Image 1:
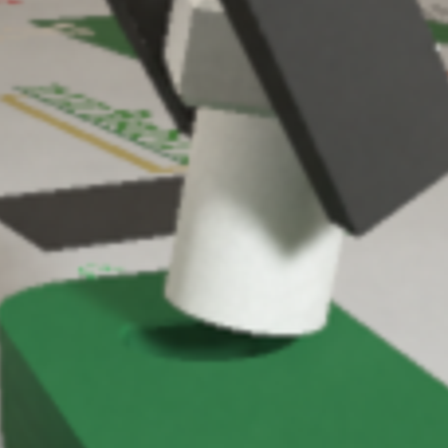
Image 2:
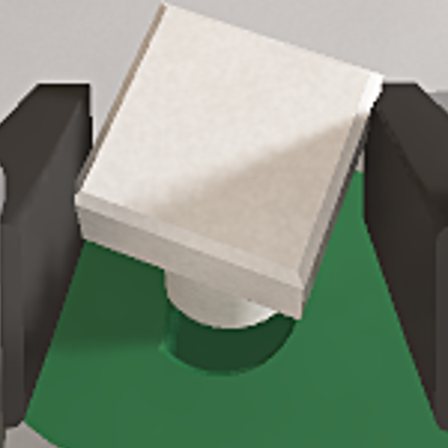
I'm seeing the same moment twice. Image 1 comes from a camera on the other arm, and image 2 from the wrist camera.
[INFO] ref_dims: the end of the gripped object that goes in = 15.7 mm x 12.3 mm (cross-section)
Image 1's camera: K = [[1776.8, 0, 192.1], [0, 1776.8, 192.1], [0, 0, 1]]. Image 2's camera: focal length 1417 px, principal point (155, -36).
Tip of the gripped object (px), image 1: (245, 305)
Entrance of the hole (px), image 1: (209, 332)
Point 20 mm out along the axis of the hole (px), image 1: (205, 128)
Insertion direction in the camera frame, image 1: [0.02, 0.97, 0.23]
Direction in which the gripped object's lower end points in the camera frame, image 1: [-0.17, 0.96, 0.22]
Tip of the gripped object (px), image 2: (228, 256)
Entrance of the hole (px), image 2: (219, 291)
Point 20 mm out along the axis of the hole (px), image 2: (200, 254)
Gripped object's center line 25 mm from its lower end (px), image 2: (228, 155)
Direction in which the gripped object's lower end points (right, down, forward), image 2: [0.05, 0.54, 0.84]
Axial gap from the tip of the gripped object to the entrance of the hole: 3 mm
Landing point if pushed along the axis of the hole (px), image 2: (230, 261)
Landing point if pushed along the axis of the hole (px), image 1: (245, 330)

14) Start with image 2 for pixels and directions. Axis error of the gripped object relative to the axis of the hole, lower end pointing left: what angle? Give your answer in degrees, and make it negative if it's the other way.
4.6

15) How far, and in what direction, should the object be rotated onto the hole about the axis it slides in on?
13.0 degrees counterclockwise

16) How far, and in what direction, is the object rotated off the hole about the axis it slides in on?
13.0 degrees clockwise

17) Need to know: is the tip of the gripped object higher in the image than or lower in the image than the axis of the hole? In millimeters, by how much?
Higher, 3 mm

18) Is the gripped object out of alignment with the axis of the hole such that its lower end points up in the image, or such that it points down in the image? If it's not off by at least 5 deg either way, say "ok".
Down

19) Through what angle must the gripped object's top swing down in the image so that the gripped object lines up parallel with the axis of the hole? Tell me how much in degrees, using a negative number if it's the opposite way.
9.9

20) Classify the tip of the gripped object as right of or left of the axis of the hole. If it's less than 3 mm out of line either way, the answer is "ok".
ok

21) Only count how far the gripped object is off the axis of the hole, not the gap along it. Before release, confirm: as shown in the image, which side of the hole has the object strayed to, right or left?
Right
